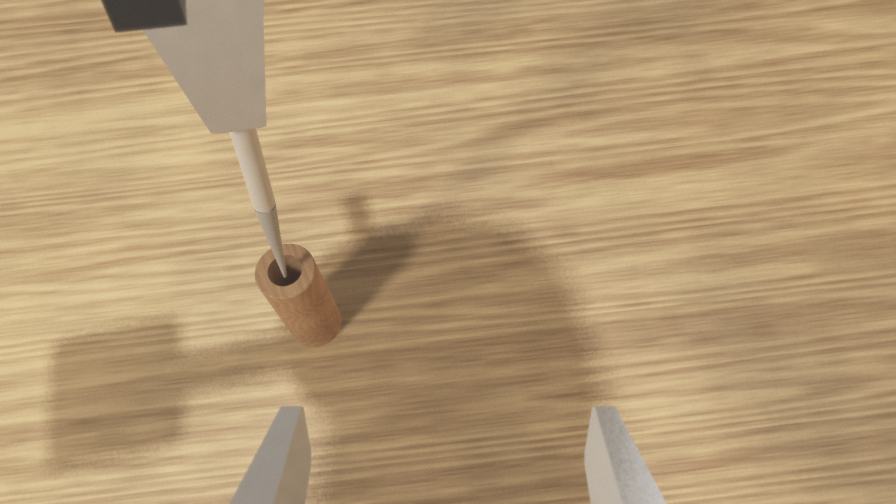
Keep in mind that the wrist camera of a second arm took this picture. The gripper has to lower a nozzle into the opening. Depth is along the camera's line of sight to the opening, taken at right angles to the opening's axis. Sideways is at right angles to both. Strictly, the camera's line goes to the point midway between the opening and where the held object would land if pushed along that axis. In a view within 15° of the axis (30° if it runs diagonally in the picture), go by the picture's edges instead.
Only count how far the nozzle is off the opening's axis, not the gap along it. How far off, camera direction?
2.2 mm too close to the camera.
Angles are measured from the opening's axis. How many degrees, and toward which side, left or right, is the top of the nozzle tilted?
7 degrees, right
